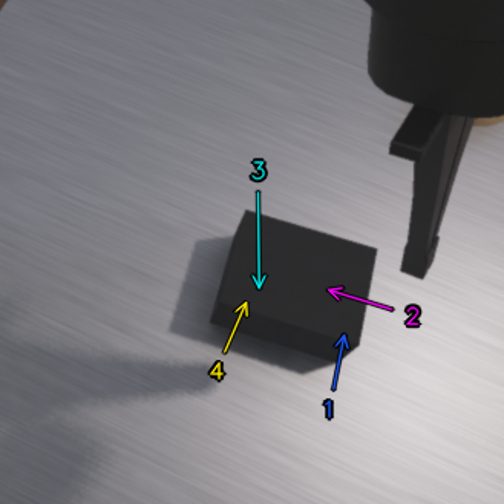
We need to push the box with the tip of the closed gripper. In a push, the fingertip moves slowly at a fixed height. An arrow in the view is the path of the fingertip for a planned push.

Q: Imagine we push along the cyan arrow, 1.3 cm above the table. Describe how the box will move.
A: It slides, and turns counterclockwise by about 35° (seen from above).
